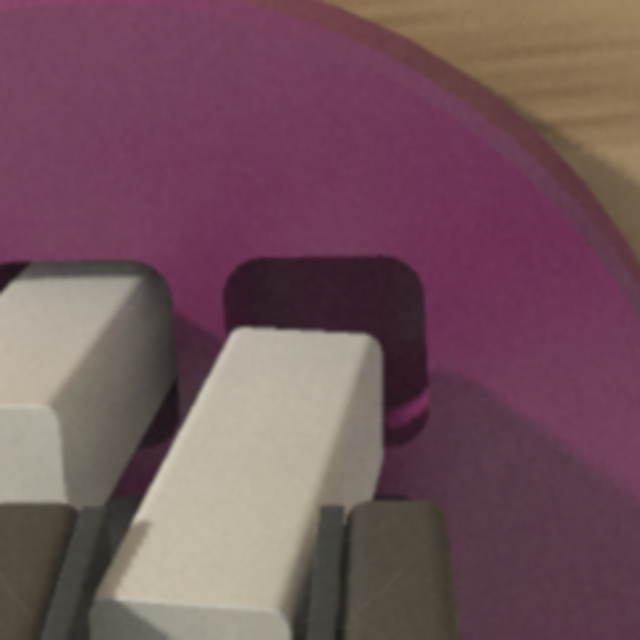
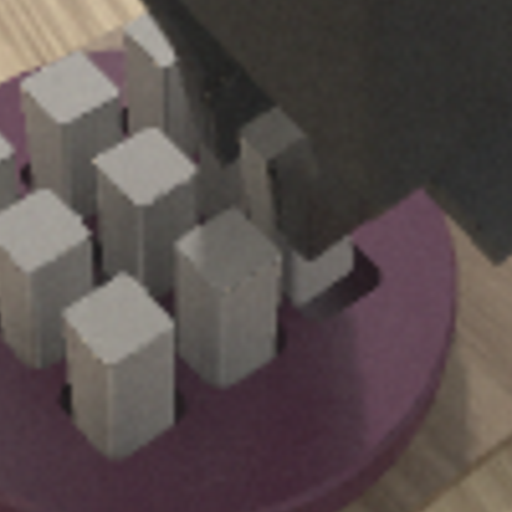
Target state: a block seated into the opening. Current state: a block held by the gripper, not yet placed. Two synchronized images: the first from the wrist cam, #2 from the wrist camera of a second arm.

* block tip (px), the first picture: [306, 399]
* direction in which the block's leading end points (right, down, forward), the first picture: [0.12, -0.27, 0.96]
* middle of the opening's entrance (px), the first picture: [326, 352]
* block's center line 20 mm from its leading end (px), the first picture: [259, 518]
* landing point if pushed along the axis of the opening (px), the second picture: [303, 274]
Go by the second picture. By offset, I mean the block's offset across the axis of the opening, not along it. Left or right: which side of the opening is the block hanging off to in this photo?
left
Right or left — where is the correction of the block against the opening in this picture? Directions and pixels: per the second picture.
Right
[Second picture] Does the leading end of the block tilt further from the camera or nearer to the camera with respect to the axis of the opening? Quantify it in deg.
2 degrees further
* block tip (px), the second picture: [304, 264]
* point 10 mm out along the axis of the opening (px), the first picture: [312, 394]
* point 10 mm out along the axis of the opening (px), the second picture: [325, 242]
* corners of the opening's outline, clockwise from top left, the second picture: [252, 264], [326, 216], [390, 278], [316, 328]
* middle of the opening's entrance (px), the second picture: [321, 271]
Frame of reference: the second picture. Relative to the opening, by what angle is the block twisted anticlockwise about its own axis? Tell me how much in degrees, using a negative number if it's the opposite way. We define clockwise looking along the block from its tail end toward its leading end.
-3
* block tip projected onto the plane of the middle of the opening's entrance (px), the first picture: [311, 385]
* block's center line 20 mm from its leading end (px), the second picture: [298, 205]
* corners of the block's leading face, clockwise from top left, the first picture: [228, 326], [381, 334], [382, 471], [234, 462]
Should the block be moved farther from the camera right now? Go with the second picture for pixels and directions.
Yes
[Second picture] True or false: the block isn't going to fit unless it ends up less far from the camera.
False
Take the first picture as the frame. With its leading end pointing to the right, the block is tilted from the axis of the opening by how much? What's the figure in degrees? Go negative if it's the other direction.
1
